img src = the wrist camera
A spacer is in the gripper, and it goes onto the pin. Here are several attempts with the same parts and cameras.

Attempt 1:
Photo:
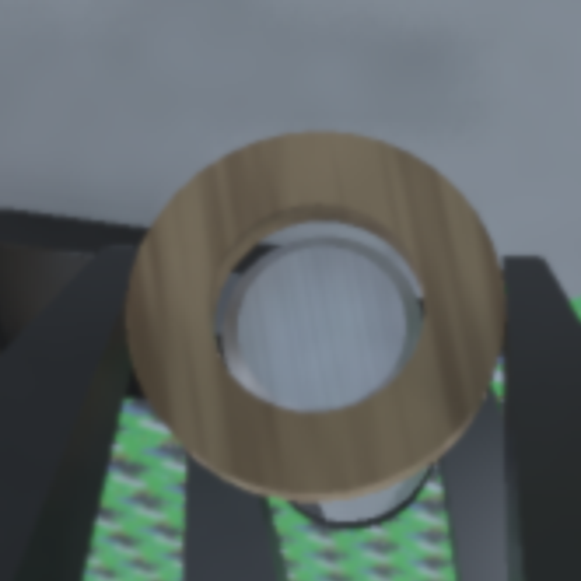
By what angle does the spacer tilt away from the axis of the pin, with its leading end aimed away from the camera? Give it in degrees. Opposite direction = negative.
0

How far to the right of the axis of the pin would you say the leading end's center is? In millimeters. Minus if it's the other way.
0.0

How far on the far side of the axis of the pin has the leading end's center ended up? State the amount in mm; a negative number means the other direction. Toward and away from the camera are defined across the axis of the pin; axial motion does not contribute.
0.0

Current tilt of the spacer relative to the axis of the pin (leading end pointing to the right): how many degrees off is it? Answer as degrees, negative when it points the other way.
0
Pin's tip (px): (321, 326)

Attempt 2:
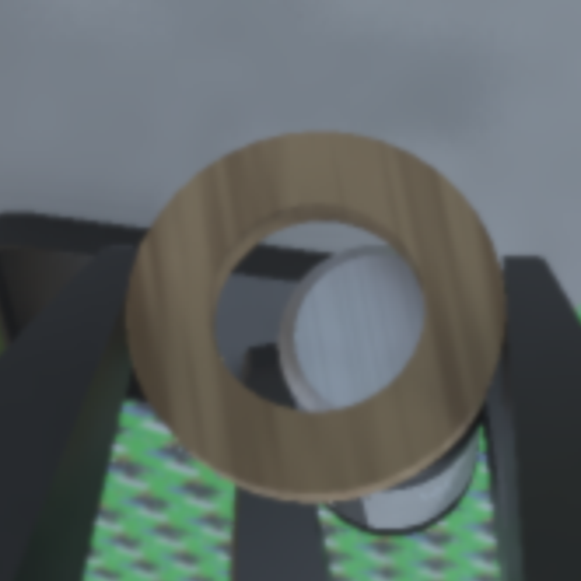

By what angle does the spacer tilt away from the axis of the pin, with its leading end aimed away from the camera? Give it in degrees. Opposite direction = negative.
0

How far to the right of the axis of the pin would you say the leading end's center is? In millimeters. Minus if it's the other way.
-6.2

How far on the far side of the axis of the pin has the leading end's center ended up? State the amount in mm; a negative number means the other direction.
2.3

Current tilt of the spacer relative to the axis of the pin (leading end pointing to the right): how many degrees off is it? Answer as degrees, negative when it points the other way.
0
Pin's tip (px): (379, 334)

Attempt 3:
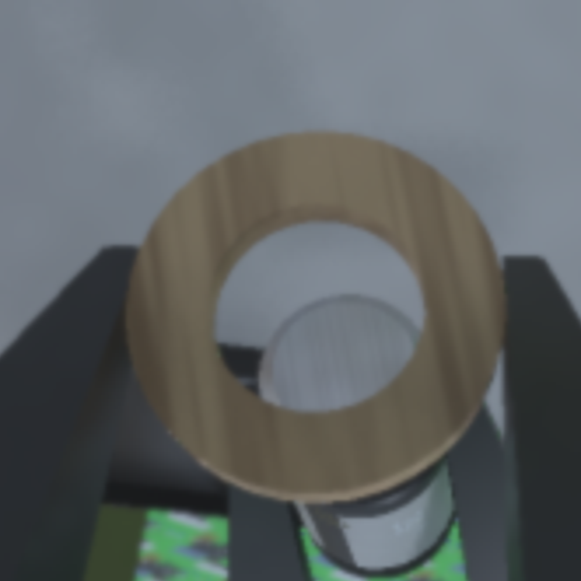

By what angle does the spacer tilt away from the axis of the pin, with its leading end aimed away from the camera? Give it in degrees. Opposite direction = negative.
6

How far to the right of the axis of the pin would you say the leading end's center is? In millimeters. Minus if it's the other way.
-1.2

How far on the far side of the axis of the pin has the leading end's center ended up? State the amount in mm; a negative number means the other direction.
-4.6

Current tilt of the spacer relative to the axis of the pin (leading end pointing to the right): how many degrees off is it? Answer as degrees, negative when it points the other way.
-1
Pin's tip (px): (344, 369)

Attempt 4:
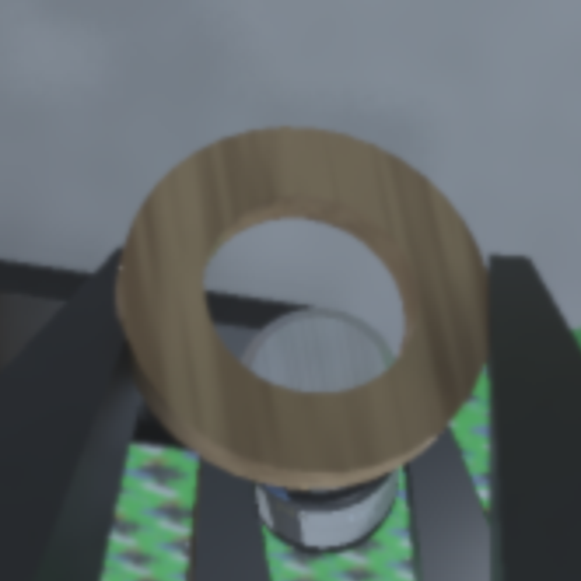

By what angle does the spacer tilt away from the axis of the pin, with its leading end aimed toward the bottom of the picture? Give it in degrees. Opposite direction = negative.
6

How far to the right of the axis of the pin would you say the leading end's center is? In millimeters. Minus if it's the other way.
-1.0

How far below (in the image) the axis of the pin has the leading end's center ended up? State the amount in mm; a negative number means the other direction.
3.0

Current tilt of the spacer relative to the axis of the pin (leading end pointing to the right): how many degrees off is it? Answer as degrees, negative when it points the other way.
-12
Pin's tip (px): (318, 382)

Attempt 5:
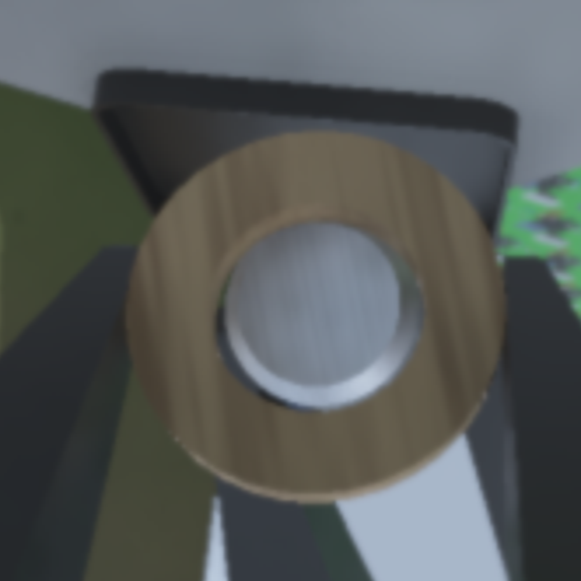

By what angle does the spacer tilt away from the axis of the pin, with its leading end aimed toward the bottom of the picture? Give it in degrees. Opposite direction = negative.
9

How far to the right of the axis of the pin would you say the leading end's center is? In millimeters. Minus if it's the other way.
1.3

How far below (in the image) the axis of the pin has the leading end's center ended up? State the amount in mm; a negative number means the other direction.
2.4

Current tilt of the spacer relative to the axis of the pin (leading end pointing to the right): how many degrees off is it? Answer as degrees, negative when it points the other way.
-8
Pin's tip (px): (318, 304)

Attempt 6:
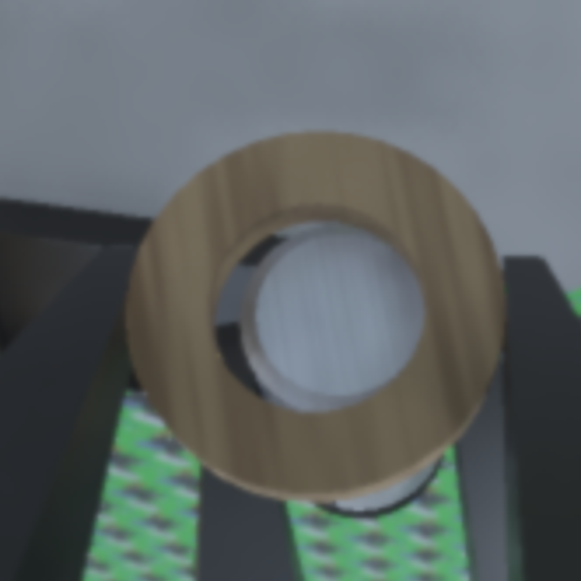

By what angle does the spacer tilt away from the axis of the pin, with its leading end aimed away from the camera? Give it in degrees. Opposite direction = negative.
0

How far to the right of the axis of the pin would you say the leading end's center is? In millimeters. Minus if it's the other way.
-2.4

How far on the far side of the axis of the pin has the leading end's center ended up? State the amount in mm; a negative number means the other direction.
-0.8

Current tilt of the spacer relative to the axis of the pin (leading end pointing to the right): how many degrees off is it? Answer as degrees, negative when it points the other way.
0
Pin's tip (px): (340, 313)

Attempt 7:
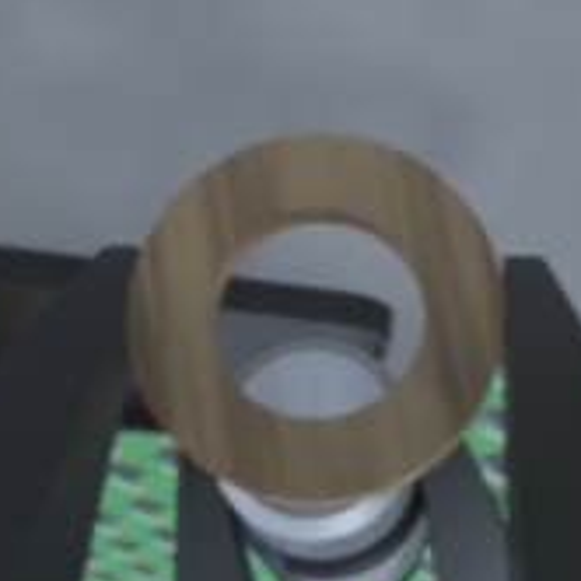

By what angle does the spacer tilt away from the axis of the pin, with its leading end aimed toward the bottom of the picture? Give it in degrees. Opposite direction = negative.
-3

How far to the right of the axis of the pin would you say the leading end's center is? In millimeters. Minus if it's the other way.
0.9

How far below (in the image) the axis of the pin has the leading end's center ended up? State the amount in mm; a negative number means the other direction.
-12.2

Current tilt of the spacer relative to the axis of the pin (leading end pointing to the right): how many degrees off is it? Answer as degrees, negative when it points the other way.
0
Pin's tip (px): (311, 434)
